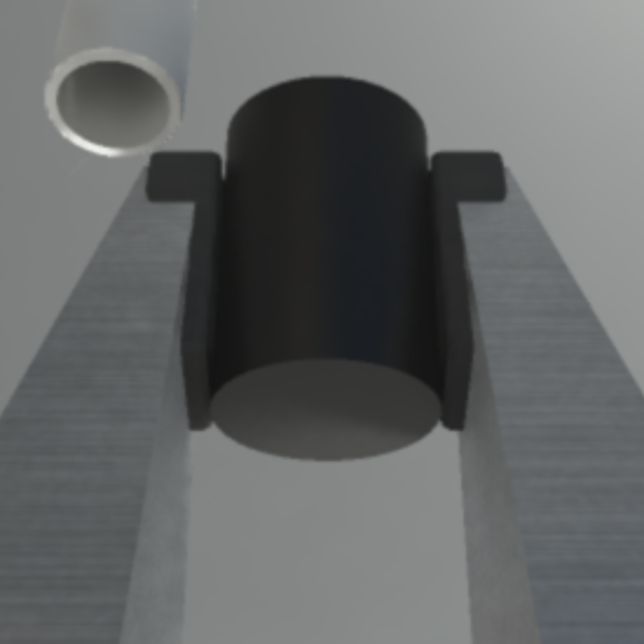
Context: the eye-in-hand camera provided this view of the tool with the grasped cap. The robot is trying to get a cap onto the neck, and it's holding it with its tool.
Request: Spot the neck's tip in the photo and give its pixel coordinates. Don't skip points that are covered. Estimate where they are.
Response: (113, 105)
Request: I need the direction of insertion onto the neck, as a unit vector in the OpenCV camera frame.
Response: [0.00, -0.67, 0.74]
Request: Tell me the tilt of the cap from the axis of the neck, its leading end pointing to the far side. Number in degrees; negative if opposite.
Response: -11.6
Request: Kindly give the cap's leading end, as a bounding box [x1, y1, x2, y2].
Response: [227, 73, 425, 195]
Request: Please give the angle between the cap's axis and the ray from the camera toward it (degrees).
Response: 52.2
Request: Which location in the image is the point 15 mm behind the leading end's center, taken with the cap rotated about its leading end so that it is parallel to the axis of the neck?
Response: (327, 252)
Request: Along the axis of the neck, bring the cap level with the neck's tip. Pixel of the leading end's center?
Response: (326, 125)
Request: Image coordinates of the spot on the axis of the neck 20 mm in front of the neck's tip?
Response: (84, 258)
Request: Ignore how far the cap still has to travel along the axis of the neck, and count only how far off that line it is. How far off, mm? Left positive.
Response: -20 mm
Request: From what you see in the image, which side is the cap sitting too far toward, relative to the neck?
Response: The right
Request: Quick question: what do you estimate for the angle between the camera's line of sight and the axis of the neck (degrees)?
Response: 40.0
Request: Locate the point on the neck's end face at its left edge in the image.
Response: (43, 99)
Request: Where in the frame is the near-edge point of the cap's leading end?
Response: (340, 74)
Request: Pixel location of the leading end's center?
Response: (326, 138)
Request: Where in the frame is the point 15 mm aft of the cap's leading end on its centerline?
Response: (326, 274)
